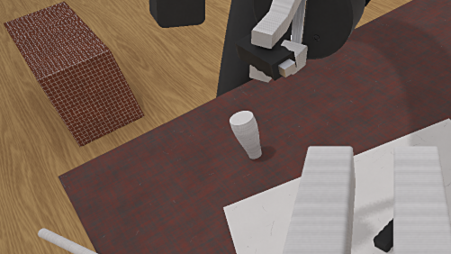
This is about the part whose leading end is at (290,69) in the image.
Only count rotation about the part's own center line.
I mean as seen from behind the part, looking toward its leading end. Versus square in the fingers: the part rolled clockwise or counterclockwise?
clockwise
